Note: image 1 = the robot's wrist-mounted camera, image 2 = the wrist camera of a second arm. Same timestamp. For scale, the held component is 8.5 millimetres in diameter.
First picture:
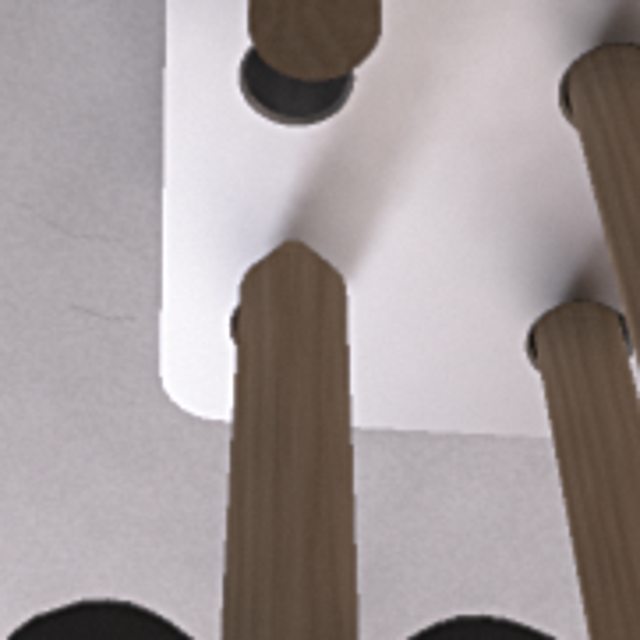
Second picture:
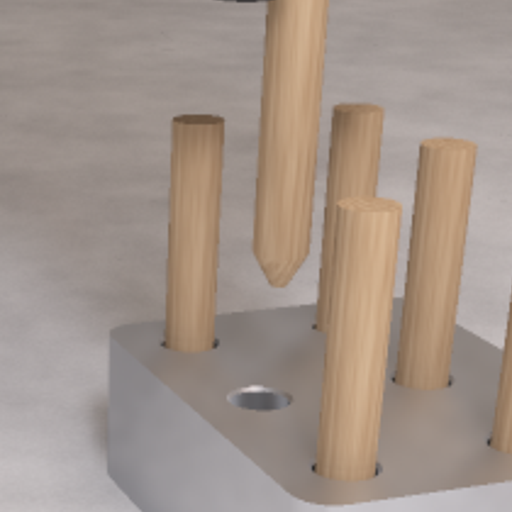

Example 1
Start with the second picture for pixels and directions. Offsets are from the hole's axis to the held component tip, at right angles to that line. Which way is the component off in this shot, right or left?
It's off to the right.

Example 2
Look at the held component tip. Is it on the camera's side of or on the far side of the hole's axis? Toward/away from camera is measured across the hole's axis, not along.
camera's side
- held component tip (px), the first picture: (293, 251)
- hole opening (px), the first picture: (296, 77)
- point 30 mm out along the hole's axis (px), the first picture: (294, 307)
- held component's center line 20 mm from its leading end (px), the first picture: (291, 442)
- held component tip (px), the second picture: (278, 285)
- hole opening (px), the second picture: (260, 398)
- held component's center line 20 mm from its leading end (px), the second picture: (287, 149)
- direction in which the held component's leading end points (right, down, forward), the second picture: [0.00, 0.88, 0.48]
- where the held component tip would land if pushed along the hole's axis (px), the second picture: (270, 406)
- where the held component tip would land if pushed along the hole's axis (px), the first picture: (294, 112)

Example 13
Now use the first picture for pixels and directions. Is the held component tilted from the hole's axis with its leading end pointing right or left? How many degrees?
0°
